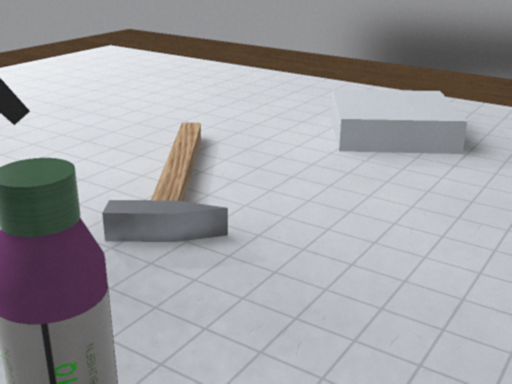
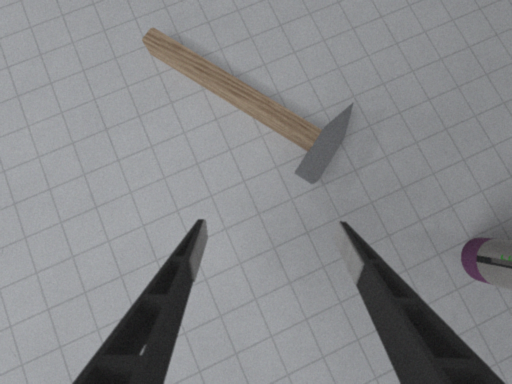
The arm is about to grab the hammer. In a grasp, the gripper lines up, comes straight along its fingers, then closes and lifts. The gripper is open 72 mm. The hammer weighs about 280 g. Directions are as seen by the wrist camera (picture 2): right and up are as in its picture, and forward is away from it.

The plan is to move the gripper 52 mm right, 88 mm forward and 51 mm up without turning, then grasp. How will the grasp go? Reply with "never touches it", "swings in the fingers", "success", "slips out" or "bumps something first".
success

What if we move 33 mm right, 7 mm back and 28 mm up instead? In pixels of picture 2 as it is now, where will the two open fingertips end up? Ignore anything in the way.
(267, 178) and (402, 181)

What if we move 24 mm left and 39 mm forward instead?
(186, 219) and (283, 221)

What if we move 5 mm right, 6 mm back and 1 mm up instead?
(214, 228) and (349, 230)
